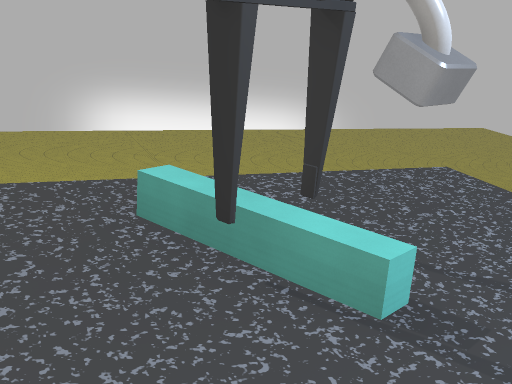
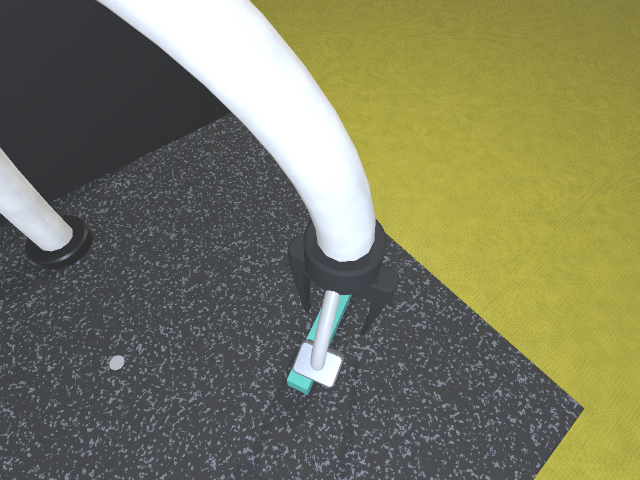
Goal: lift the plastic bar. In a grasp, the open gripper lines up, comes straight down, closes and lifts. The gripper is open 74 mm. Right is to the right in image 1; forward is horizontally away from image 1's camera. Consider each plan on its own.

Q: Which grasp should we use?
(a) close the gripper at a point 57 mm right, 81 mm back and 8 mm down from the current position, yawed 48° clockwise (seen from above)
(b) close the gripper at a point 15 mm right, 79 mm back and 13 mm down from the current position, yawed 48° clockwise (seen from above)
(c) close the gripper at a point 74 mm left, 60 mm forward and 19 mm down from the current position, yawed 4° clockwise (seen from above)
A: (c)

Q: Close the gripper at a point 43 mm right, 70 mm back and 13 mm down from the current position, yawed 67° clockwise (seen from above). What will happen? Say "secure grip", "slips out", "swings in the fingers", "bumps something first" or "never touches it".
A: slips out

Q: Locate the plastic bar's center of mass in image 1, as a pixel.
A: (256, 228)

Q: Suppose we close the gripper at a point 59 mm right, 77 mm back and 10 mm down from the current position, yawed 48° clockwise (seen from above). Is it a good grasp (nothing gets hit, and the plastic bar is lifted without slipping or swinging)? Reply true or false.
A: false

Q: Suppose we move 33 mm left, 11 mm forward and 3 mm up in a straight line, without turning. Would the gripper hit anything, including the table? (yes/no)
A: no

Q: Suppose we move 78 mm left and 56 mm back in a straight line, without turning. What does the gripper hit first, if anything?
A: The plastic bar

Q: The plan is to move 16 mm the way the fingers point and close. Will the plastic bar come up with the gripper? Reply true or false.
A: true

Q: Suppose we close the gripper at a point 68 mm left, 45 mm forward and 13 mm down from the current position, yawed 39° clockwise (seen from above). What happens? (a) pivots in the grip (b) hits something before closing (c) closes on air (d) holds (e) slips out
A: a

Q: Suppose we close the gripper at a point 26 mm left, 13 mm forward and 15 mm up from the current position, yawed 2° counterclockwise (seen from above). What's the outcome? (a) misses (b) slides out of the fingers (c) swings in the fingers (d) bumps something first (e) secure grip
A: a

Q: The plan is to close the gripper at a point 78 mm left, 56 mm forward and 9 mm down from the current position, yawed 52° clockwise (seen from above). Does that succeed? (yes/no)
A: no

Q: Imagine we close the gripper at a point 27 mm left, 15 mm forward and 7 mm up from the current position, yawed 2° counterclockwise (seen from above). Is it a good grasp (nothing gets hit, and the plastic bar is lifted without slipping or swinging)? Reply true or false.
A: false

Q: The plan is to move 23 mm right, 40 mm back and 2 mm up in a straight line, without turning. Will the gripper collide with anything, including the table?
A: No
